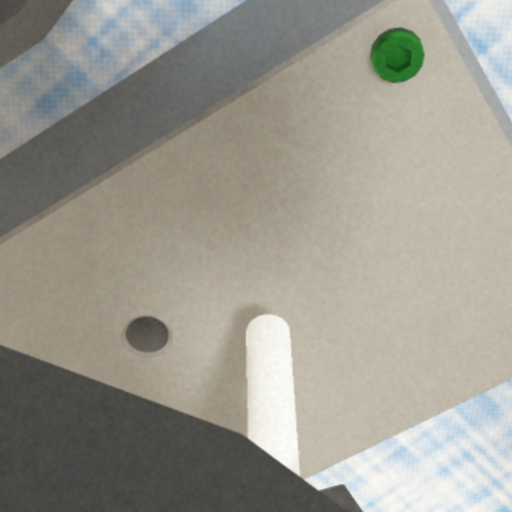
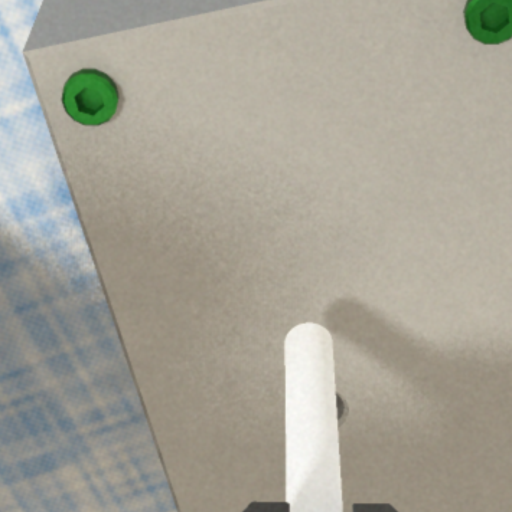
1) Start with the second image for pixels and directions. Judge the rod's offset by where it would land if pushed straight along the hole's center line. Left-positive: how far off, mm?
1 mm
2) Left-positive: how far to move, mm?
-1 mm
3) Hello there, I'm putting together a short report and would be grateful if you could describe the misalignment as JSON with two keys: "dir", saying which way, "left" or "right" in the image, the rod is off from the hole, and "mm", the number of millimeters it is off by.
{"dir": "left", "mm": 1}
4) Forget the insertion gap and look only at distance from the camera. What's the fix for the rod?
Move it away from the camera.
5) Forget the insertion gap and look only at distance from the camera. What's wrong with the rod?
Too close to the camera.
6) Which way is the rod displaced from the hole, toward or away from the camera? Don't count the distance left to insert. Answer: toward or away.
toward
